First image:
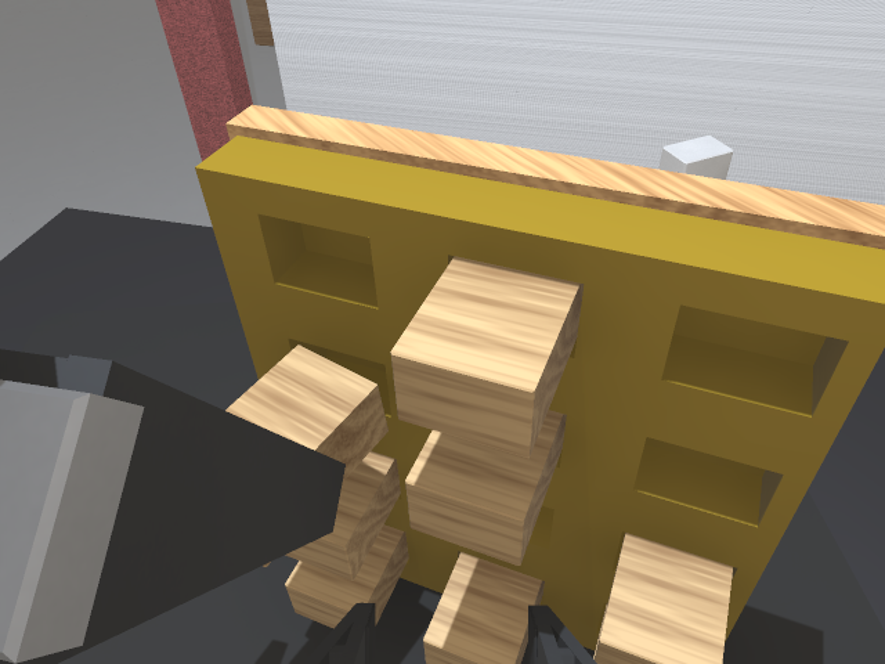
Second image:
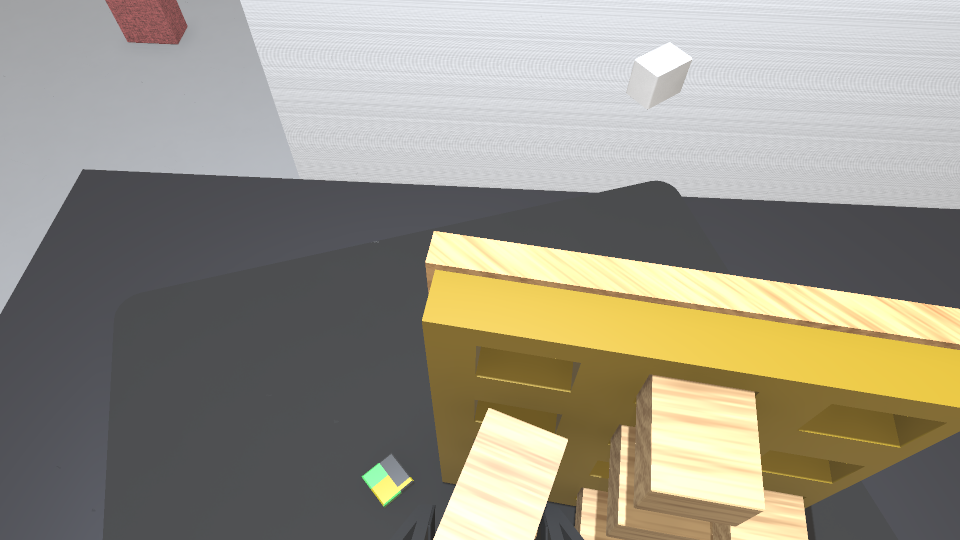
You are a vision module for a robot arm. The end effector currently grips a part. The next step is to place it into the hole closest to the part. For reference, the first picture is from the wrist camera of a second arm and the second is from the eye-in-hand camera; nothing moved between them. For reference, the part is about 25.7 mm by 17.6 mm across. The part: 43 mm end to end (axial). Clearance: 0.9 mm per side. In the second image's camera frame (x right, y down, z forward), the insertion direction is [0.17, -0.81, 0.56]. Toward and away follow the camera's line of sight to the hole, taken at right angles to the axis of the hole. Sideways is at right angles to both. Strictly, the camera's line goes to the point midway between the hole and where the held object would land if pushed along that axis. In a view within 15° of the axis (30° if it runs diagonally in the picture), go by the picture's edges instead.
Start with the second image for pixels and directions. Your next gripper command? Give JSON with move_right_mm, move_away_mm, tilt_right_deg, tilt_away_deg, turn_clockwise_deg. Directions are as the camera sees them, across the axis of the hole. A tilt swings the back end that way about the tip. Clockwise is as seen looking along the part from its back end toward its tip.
{"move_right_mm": -4.0, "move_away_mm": 2.5, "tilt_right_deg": 13, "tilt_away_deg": -4, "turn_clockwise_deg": 2}
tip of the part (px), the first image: [344, 387]
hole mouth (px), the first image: [340, 378]
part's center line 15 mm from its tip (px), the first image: [303, 428]
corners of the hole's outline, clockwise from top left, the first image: [288, 338], [385, 364], [391, 417], [300, 390]
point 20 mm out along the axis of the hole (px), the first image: [300, 434]
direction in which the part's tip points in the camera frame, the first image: [0.58, -0.61, 0.55]
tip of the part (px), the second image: [527, 430]
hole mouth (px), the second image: [516, 418]
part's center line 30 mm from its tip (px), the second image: [491, 525]
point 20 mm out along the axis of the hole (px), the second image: [507, 480]
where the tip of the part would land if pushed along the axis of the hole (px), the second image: [528, 417]
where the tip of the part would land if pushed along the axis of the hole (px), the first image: [352, 375]
